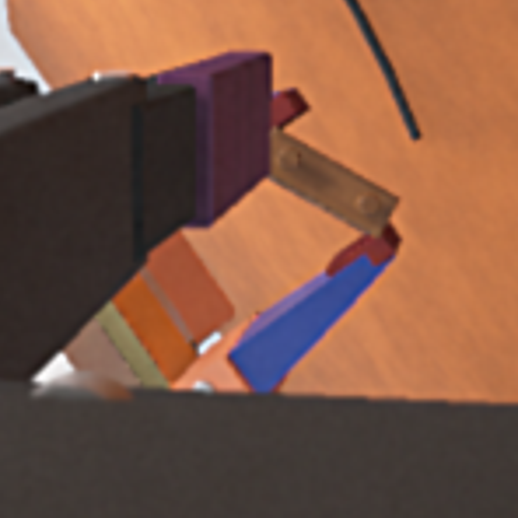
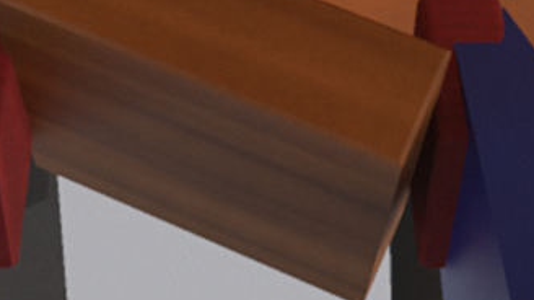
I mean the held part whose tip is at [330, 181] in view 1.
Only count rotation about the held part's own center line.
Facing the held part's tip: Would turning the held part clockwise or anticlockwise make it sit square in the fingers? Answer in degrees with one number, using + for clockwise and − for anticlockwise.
25
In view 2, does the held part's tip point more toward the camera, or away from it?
away
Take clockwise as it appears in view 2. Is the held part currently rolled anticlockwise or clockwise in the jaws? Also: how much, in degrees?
25 degrees clockwise
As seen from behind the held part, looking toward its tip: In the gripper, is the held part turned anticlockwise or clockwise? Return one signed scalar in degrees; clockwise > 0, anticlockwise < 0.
25
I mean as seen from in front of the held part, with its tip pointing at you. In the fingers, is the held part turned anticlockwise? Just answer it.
yes
